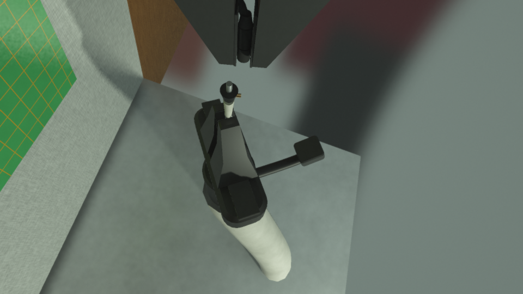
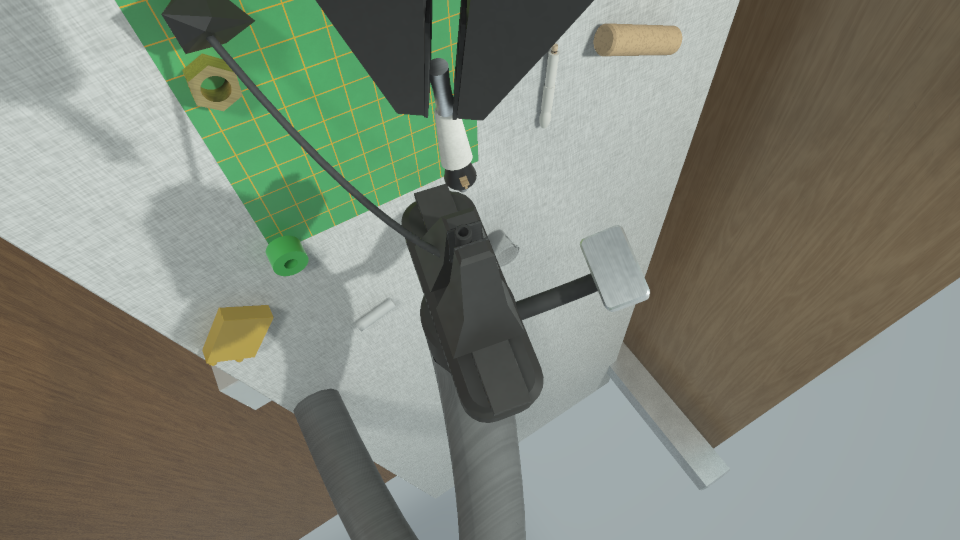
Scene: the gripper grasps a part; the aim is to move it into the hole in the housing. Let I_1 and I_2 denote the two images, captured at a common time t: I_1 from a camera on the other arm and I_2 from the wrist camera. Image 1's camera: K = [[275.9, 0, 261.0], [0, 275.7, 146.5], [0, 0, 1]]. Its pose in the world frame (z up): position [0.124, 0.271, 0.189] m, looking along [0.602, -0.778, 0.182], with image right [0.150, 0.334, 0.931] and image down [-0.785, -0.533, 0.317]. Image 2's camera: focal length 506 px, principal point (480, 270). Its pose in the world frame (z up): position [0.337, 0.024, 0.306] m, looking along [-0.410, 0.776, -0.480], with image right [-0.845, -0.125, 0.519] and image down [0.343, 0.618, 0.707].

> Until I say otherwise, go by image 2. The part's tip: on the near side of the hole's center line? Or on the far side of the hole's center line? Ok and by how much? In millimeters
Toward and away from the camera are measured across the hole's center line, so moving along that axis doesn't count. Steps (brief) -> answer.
Image 2: tip at (462, 188), hole at (463, 231)
Image 1: tip at (229, 83), hole at (243, 58)
Let g be the gap along the axis, d the offset away from image 2's camera, and s the offset to the right in image 2
s ≈ 0.4 mm
In image 2 it looks 16.4 mm out along the axis: 0.44 g + 0.9 d = 16.4
In image 1 it looks 15.5 mm out along the axis: 0.65 g + 0.23 d + 0.73 s = 15.5
Solving: g = 20.5 mm, d = 8.2 mm
Answer: 8.2 mm to the far side

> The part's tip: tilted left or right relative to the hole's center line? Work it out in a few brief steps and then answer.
Tip at (462, 188)
50 mm back along its center line: (443, 98)
If it were straight, that would be at (460, 97)
The difference has a component of 16.5 px left
At about 3.5 px/mm, that's 16.5 / 3.5 = 4.7 mm
Its rear end leans asin(4.7 / 50) = 5° that way, so its tip points right
Answer: right
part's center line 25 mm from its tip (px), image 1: (228, 101)
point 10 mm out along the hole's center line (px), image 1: (242, 69)
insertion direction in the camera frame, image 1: [0.10, -0.38, -0.92]
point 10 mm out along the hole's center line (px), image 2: (462, 220)
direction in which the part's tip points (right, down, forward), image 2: [0.08, 0.36, 0.93]
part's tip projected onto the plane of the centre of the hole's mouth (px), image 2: (463, 214)
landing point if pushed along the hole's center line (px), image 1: (229, 61)

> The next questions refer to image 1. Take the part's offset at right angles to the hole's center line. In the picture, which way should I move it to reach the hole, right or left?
right

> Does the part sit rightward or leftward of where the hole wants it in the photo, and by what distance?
Leftward, 7.8 mm

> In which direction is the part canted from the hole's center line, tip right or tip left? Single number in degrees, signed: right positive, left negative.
1
